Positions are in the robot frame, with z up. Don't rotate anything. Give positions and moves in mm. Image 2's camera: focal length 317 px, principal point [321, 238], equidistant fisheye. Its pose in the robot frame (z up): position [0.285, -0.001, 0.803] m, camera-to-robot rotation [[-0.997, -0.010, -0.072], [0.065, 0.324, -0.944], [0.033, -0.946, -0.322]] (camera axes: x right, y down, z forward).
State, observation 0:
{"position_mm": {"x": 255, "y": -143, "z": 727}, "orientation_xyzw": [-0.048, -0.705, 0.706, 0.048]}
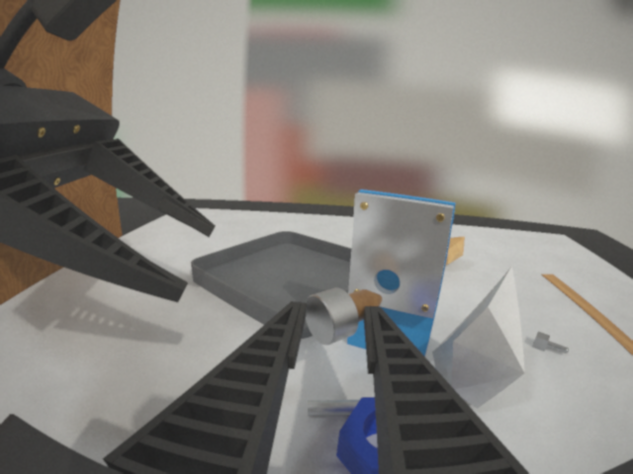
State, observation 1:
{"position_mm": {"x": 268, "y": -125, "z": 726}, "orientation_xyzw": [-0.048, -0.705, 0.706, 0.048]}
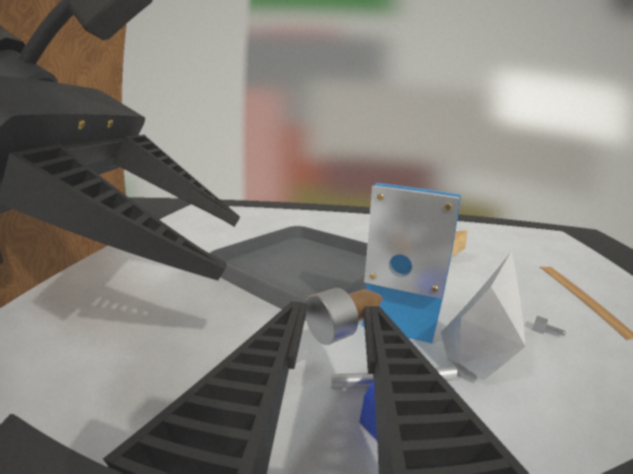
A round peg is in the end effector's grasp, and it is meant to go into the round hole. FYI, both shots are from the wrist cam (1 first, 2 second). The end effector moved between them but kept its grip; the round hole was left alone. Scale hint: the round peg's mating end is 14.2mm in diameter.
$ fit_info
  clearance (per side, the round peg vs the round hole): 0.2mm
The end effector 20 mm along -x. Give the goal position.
{"x": 248, "y": -125, "z": 726}
